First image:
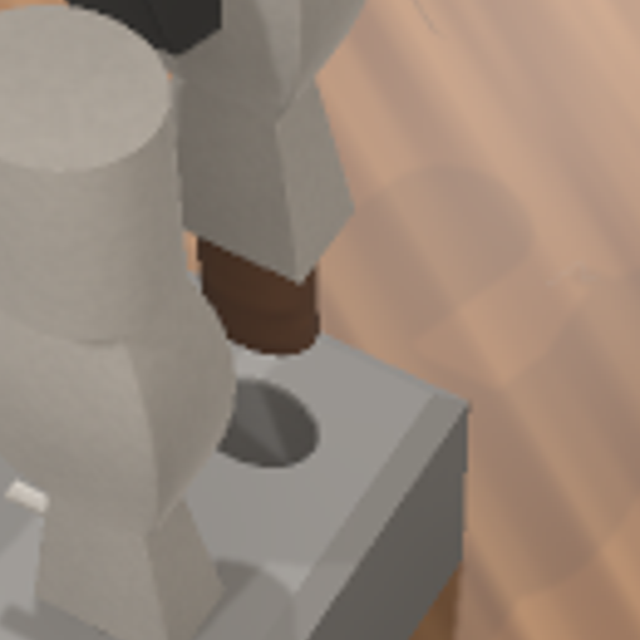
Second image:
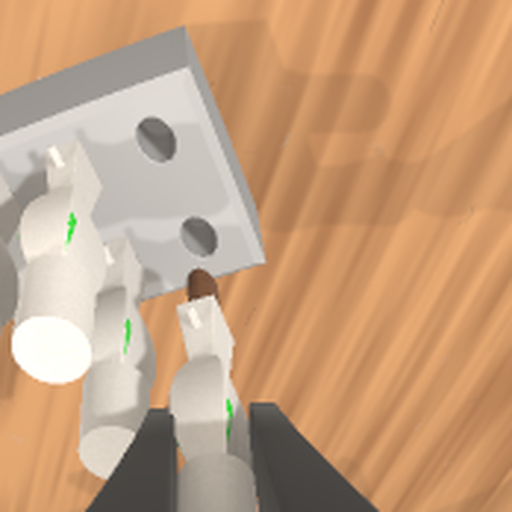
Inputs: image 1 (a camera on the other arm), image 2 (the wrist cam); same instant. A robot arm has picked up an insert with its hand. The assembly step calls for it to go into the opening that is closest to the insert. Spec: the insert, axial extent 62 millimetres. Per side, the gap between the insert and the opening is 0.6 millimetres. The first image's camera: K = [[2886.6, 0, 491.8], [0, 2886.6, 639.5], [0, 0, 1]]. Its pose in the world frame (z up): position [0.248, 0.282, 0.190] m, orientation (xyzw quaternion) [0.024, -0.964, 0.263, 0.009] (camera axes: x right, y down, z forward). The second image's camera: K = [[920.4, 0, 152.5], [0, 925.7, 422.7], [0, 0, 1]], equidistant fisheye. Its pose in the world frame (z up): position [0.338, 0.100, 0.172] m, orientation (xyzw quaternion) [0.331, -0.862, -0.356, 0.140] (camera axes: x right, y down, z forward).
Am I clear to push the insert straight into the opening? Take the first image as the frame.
Not yet. Move the insert 1.0 mm to the left and 1.2 mm away from the viewer. Then slide it straight in.

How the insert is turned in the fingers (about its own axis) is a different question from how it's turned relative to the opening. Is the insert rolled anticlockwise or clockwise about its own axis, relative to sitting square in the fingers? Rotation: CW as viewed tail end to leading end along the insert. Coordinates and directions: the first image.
Anticlockwise

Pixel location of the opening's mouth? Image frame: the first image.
[253, 421]

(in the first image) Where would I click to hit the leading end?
[261, 319]

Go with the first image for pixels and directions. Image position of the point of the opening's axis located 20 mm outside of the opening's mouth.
[241, 243]

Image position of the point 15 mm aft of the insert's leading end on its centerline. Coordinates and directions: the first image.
[250, 172]

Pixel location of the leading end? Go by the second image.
[202, 285]

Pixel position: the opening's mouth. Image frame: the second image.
[198, 238]

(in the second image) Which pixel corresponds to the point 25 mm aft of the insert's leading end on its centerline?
[209, 377]

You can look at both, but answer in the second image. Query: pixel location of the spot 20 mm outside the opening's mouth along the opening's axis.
[203, 301]

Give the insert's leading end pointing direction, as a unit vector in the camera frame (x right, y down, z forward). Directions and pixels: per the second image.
[0.00, -0.70, 0.71]

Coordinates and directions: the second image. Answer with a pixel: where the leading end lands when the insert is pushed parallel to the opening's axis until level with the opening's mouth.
[199, 244]

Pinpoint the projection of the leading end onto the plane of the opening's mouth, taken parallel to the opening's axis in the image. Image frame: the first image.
[268, 434]

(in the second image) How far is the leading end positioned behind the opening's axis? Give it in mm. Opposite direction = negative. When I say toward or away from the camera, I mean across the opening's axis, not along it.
+1.5

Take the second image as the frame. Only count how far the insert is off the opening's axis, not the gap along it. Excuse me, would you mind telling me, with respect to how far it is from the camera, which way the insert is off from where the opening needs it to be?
Too far from the camera
